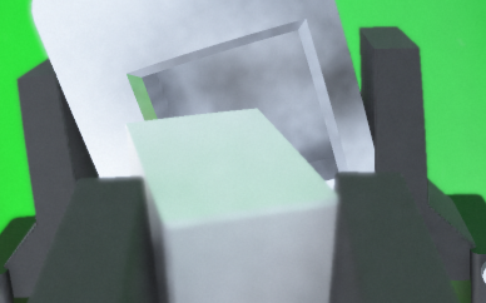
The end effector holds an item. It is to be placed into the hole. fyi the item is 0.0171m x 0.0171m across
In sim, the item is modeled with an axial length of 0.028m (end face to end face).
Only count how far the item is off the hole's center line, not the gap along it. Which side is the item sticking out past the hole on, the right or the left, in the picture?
left

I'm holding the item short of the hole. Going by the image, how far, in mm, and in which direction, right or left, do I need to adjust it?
5.2 mm, right

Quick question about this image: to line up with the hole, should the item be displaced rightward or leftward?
It should be displaced rightward.

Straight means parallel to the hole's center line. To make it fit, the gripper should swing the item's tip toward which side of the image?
Right

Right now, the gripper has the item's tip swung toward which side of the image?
Left

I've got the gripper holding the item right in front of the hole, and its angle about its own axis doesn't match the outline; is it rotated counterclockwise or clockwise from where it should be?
It's rotated 17° clockwise from where it should be.

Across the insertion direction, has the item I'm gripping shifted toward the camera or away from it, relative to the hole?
It has shifted away from the camera.

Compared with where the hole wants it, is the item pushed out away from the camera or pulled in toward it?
Pushed out

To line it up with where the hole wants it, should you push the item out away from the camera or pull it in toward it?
Pull in
